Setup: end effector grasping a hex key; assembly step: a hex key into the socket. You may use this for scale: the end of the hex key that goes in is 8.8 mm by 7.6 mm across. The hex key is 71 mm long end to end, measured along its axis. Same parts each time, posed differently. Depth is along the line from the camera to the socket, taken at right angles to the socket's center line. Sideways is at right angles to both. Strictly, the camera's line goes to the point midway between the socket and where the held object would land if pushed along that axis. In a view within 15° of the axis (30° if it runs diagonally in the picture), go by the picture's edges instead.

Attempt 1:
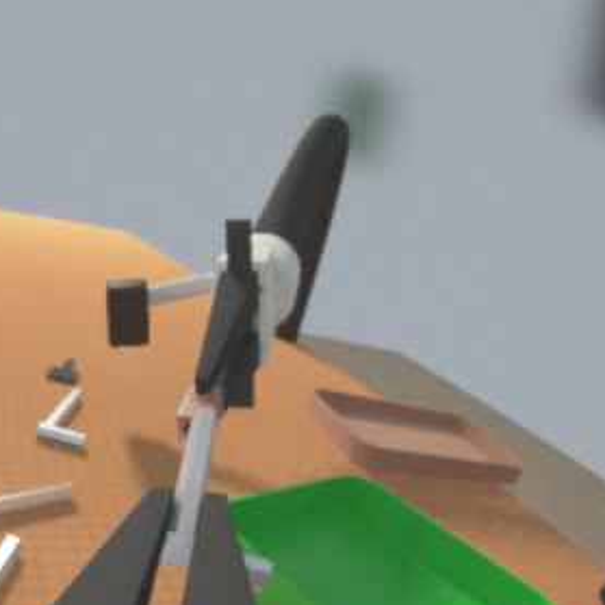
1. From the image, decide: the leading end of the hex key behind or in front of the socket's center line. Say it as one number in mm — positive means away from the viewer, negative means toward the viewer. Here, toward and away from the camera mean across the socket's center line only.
-8

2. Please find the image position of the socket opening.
[194, 429]

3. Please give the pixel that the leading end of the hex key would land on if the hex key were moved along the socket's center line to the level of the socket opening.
[206, 413]

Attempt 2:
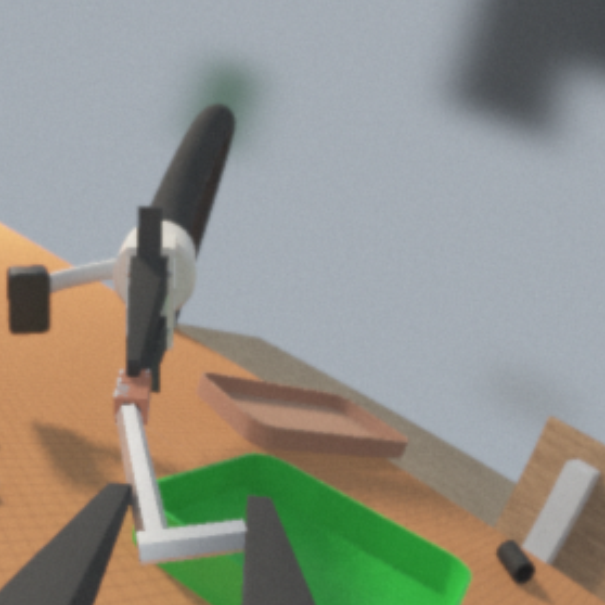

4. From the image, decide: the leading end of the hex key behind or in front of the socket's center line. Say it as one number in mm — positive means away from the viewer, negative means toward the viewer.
-3

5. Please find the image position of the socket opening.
[130, 411]

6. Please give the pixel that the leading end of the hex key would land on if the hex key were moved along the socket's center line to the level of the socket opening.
[130, 403]

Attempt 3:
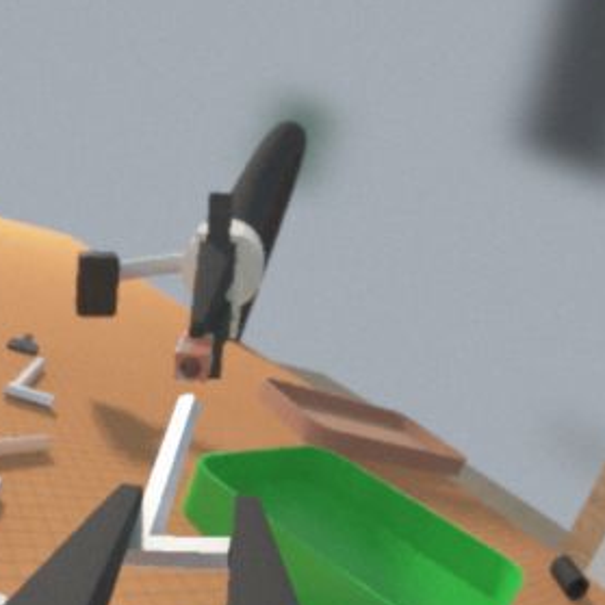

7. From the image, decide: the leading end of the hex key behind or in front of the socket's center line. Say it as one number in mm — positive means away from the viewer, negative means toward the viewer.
6

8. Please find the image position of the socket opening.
[191, 367]

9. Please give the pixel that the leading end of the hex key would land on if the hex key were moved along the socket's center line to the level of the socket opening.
[195, 384]

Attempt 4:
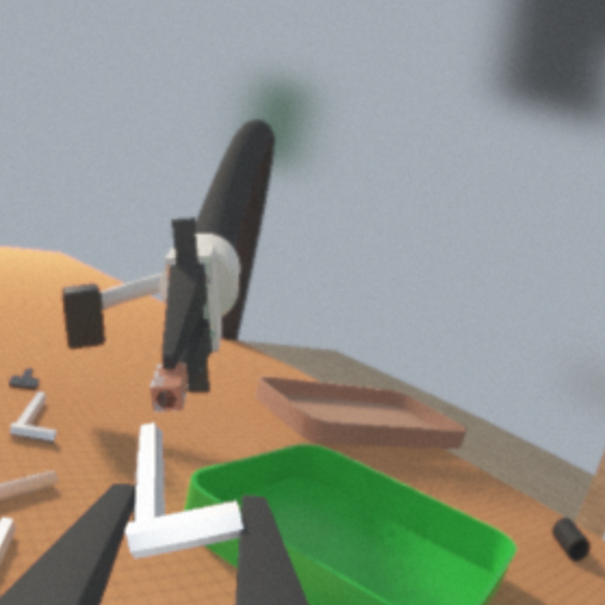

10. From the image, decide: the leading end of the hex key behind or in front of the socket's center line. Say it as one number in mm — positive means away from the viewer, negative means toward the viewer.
0

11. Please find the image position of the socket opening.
[166, 399]

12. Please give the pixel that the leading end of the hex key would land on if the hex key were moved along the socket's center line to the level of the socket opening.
[161, 397]

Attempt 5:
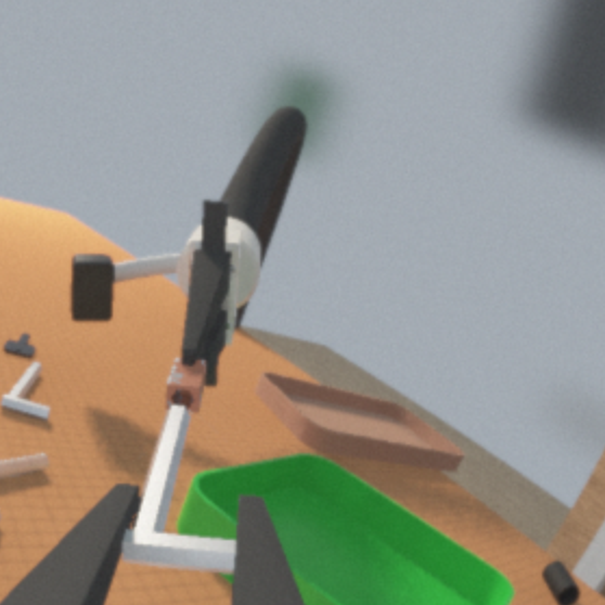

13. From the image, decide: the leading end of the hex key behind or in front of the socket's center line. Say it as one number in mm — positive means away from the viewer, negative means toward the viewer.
0

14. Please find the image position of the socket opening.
[182, 398]

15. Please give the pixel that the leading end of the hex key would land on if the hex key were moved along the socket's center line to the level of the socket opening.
[182, 398]

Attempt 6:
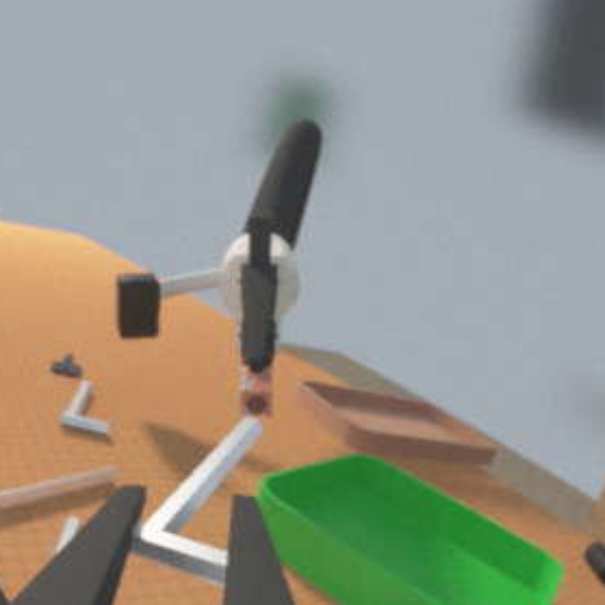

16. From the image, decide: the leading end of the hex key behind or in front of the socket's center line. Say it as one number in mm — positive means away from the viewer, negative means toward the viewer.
-5

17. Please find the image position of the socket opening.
[256, 404]

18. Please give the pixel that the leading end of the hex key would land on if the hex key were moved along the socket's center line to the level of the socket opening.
[253, 392]

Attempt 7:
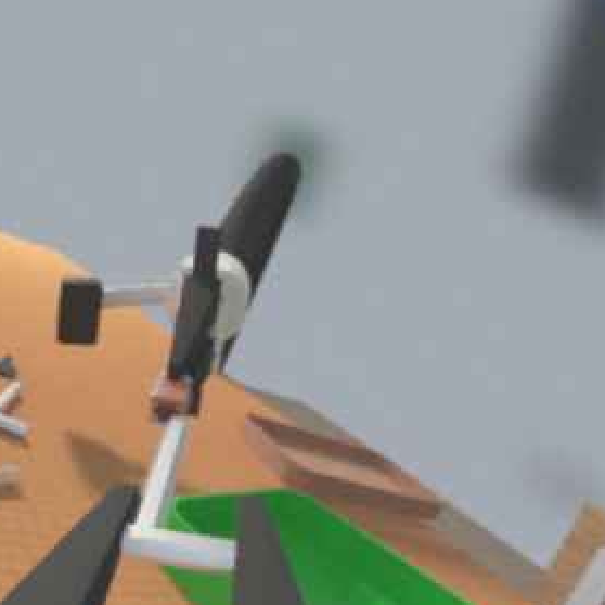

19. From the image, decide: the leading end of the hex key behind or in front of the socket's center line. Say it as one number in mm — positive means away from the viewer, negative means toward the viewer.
2

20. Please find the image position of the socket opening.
[166, 412]

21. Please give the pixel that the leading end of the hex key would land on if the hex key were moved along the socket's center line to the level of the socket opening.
[179, 420]

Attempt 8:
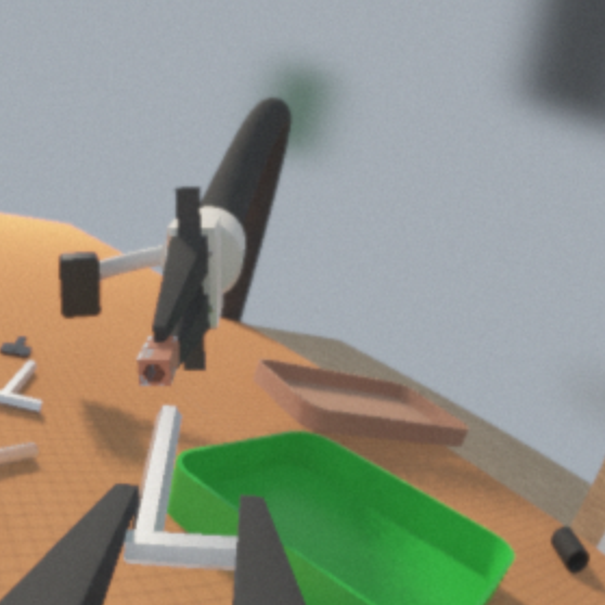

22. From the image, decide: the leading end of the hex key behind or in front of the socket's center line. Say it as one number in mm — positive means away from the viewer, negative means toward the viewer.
3

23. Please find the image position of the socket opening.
[153, 373]

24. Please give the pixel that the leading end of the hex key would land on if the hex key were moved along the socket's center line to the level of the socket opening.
[177, 389]
